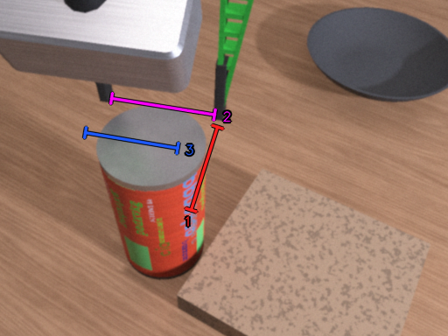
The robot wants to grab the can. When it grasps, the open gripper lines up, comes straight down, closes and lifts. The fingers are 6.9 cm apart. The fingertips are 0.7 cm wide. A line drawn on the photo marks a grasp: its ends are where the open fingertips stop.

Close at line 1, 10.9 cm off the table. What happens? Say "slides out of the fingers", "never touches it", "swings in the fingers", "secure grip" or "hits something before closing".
slides out of the fingers
